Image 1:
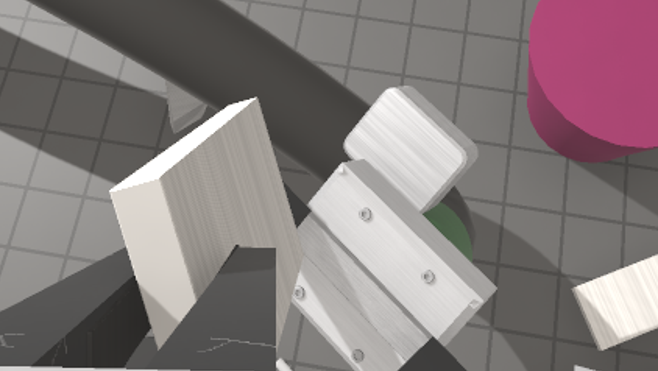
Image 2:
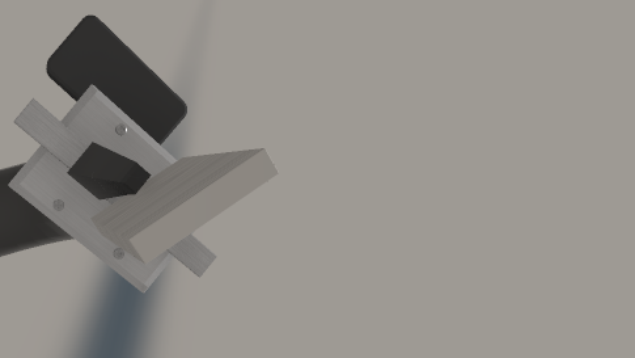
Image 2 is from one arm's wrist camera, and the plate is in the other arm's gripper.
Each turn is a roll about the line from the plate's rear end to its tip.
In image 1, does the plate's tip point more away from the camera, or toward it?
away
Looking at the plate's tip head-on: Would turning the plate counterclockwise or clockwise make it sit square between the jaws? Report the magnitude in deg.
counterclockwise, 17°
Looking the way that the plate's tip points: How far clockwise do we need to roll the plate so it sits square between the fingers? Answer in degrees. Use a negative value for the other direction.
17
